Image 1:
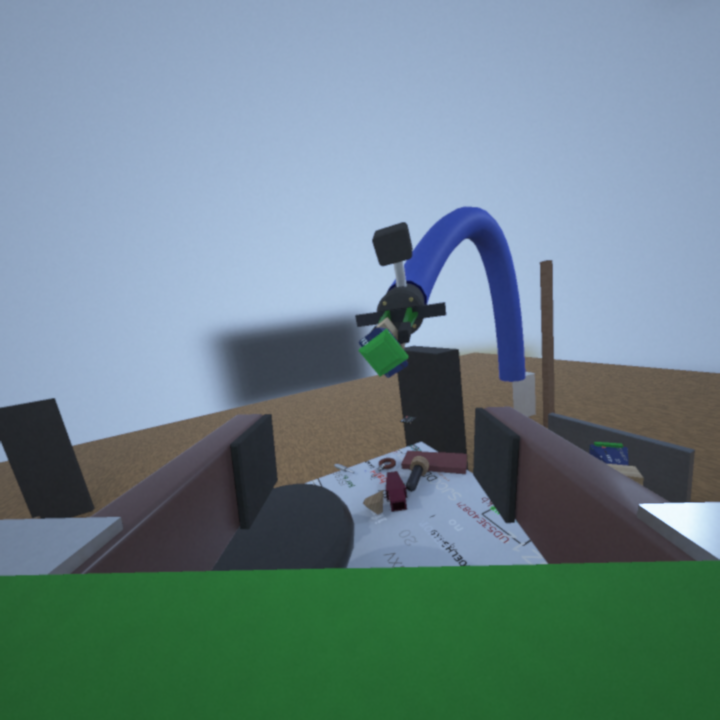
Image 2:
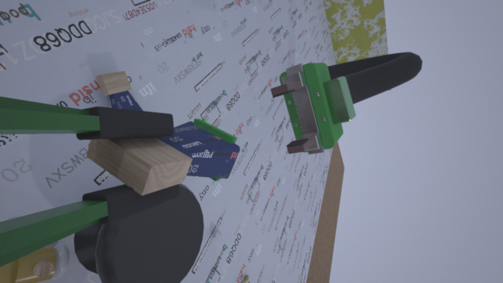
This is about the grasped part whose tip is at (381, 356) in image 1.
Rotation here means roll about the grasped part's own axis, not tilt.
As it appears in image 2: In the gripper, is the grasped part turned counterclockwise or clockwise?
Clockwise
